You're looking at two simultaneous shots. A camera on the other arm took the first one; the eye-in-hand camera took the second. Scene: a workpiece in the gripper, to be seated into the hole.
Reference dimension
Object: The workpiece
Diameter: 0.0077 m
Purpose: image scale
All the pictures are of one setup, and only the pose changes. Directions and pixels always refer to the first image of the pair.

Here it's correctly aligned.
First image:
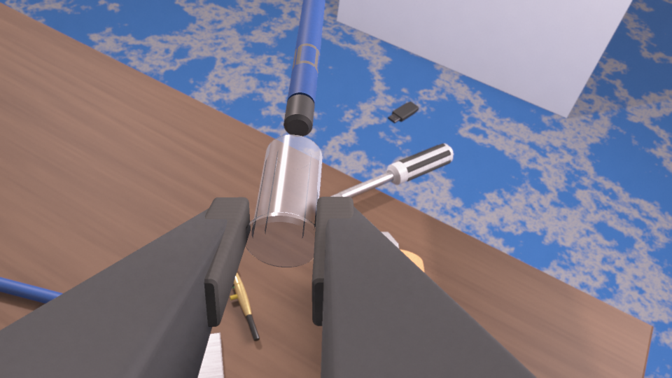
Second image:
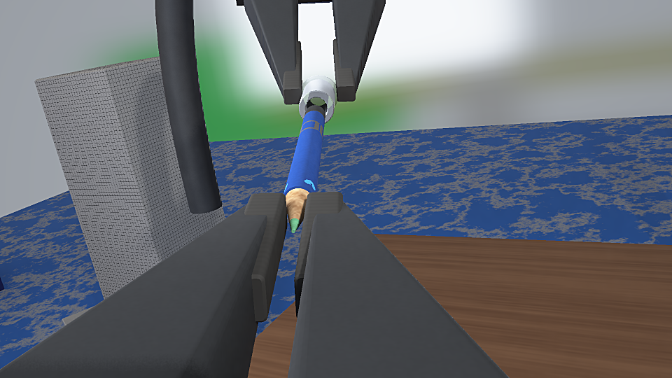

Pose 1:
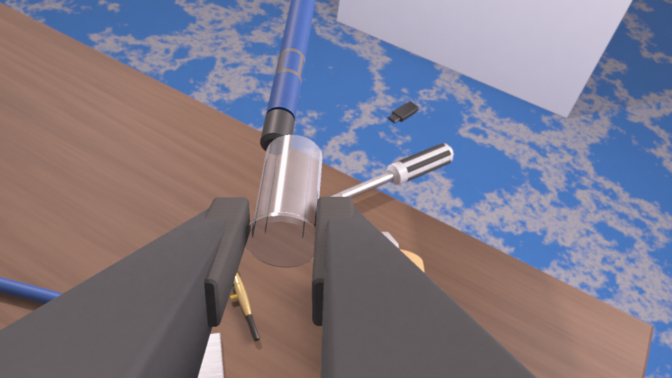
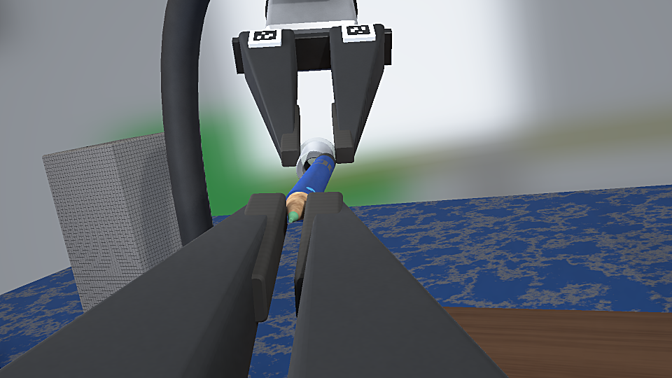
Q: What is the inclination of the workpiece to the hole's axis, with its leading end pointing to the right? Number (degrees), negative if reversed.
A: -1
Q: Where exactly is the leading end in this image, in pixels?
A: (274, 146)
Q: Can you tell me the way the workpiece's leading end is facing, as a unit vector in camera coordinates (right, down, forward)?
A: [-0.07, 0.75, -0.66]

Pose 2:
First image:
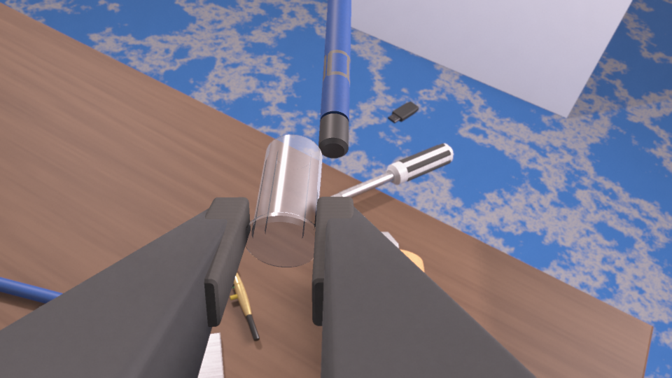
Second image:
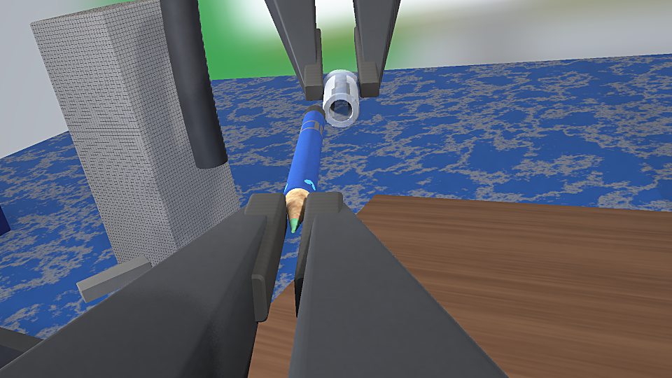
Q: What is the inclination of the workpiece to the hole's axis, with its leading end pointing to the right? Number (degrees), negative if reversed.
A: +1
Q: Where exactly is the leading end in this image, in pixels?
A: (333, 151)
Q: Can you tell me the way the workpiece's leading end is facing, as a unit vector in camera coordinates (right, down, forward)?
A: [-0.03, 0.78, -0.63]

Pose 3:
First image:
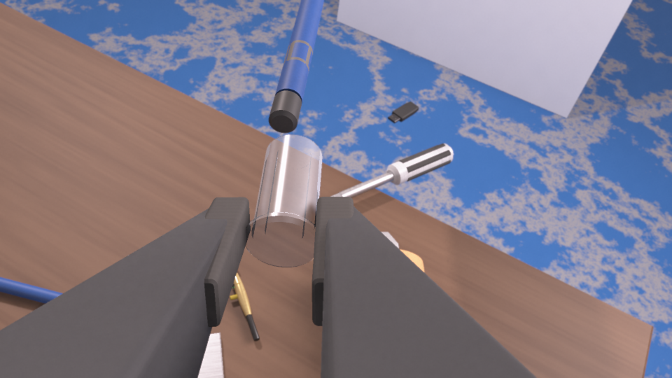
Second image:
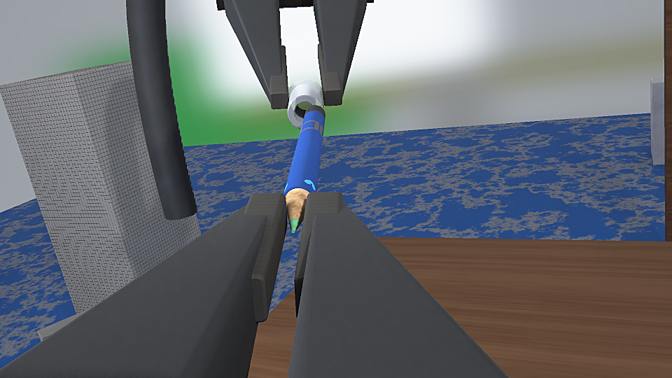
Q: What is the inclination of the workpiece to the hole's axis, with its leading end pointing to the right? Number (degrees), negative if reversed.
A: -3
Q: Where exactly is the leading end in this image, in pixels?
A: (282, 124)
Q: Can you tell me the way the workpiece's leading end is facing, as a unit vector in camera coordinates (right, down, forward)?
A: [-0.09, 0.70, -0.71]
